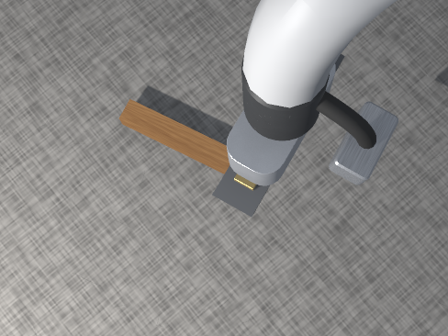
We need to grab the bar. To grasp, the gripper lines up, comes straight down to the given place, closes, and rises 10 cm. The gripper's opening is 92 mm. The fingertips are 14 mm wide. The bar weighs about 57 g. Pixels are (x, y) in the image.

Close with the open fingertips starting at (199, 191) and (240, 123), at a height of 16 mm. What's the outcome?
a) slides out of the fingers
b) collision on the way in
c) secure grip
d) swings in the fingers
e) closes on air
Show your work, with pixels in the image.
Way in: clear.
The fingers overlap it by 6 mm from their tips.
Width at the pads: 26 mm
Once gripped, the pads press on it head-on.
Weight: about 57 g
Center of mass: (188, 142), 41 mm horizontally from the middle of where it's gripped
The pads can hold that.
Answer: c
